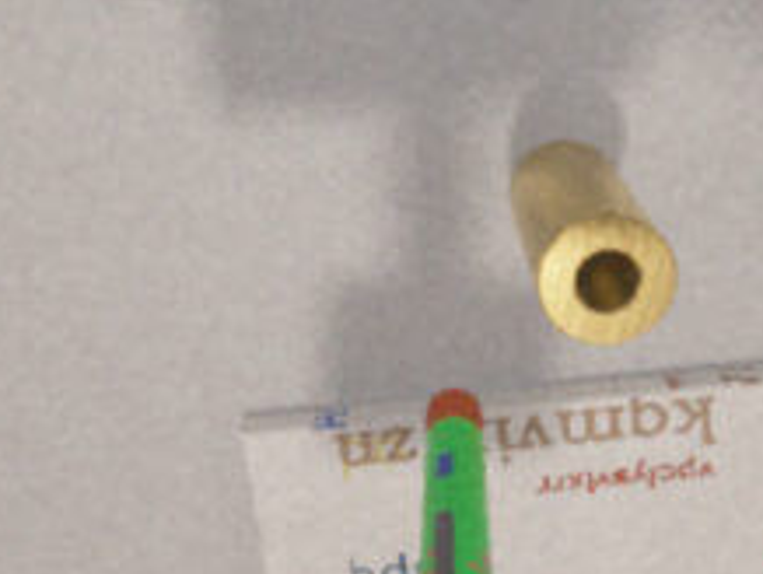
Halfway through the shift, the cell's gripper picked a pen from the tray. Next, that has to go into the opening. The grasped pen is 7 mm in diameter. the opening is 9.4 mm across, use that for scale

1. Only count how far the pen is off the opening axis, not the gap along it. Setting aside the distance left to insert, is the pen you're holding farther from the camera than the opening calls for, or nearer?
Farther
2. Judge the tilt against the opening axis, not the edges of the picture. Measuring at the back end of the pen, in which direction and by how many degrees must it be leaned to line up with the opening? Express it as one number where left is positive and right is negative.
-2°
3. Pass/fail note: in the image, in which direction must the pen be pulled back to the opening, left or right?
Right
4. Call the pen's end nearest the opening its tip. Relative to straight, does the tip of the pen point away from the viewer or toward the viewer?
away
